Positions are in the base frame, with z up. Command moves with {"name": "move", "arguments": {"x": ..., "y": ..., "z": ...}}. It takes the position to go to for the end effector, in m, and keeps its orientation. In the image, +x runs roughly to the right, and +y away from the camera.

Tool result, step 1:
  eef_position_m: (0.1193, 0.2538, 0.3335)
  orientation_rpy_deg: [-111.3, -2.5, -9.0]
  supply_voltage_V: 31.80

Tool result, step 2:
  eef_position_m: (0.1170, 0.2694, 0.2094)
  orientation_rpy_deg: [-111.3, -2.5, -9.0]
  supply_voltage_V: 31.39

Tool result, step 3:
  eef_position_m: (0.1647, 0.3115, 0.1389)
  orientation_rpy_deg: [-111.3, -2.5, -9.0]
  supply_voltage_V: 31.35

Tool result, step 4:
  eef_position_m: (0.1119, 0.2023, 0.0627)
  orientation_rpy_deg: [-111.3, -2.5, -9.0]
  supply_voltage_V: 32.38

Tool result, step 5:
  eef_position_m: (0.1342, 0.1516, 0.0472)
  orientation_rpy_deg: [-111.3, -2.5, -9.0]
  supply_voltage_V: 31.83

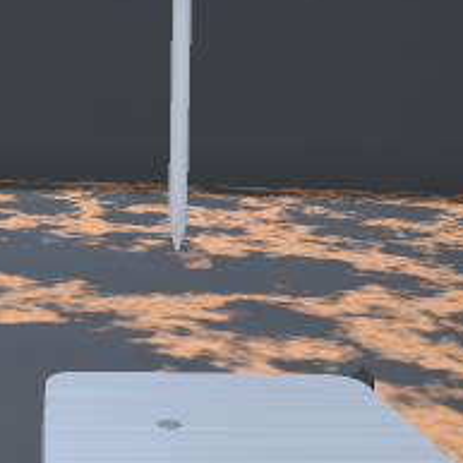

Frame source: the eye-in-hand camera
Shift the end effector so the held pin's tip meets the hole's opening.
{"name": "move", "arguments": {"x": 0.1346, "y": 0.1522, "z": 0.0294}}
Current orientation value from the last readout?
[-111.3, -2.5, -9.0]
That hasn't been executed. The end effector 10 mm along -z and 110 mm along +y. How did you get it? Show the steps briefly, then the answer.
Now at (0.1342, 0.1516, 0.0472)
Move by (0.0000, 0.1100, -0.0100)
x: 0.1342 + 0.0000 = 0.1342
y: 0.1516 + 0.1100 = 0.2616
z: 0.0472 - 0.0100 = 0.0372
Answer: {"name": "move", "arguments": {"x": 0.1342, "y": 0.2616, "z": 0.0372}}
